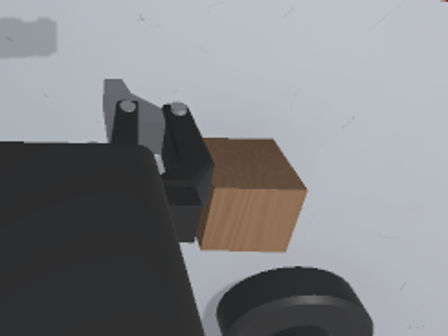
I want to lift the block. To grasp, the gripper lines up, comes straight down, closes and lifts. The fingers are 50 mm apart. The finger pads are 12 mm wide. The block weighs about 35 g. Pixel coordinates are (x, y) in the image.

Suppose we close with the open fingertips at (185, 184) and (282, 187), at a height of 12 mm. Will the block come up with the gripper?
Yes
